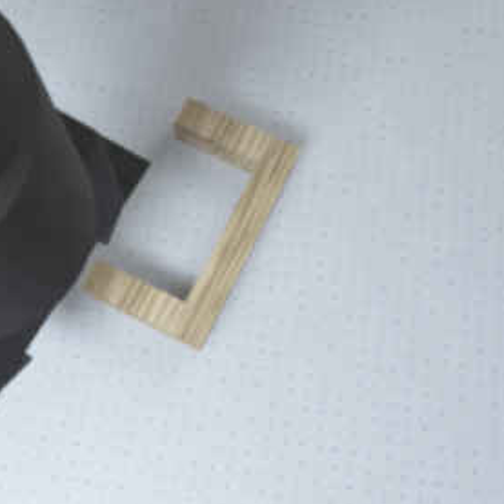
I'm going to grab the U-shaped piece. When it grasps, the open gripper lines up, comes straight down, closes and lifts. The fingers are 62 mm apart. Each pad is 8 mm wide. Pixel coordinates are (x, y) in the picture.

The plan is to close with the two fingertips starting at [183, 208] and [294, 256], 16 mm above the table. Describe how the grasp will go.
It's held firmly, and lifts cleanly.
